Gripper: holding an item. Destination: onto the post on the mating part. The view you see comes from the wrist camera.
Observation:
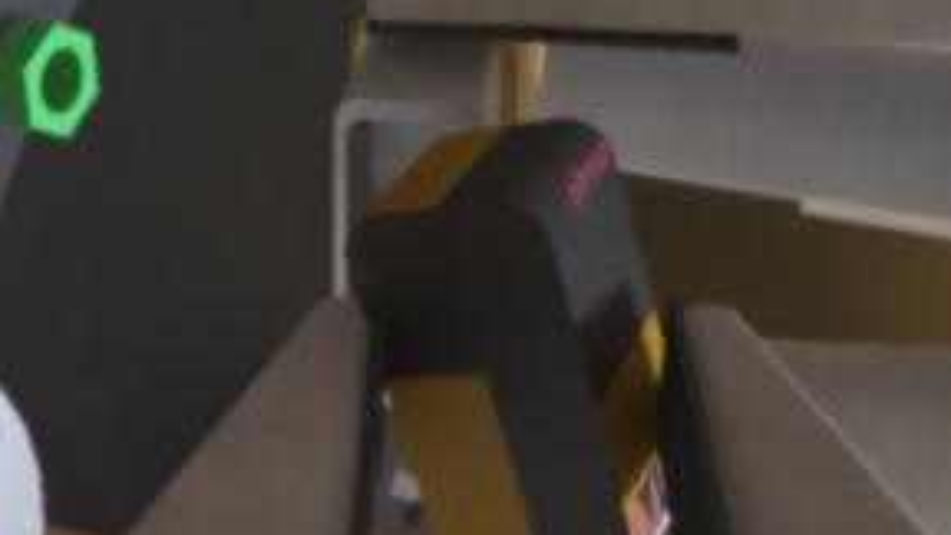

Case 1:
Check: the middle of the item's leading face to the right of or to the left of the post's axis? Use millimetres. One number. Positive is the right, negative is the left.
12.8
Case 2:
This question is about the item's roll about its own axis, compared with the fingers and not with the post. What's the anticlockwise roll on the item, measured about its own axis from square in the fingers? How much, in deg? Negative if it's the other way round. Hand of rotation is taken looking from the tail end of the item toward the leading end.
18
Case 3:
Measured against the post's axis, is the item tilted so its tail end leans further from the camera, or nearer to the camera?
Further
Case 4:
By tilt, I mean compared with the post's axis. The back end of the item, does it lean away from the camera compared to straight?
Yes
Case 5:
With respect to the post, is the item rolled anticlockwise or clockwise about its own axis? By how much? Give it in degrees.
Anticlockwise, 18 degrees
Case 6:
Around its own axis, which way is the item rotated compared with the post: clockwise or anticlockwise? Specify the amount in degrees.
Anticlockwise, 18 degrees
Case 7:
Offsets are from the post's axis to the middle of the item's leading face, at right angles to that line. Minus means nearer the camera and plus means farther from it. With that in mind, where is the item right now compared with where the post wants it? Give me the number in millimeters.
-3.4 mm
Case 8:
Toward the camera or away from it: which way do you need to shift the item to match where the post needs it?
Away
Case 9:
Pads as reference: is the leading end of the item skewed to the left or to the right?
Right
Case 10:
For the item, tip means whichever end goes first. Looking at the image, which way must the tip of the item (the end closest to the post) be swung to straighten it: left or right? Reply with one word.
left
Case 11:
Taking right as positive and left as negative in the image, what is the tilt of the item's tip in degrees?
15°
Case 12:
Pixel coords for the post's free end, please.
(407, 262)
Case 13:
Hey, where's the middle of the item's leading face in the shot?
(561, 318)
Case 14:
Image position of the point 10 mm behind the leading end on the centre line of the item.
(517, 383)
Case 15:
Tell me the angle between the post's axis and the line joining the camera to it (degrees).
30 degrees
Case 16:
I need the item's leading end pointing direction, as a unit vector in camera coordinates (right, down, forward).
[0.42, -0.34, 0.84]
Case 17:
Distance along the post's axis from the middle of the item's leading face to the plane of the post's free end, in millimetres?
10.3 mm
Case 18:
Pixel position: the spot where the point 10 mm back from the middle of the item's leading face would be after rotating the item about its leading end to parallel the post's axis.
(554, 388)
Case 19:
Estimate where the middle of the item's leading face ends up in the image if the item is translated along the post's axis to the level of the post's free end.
(567, 254)
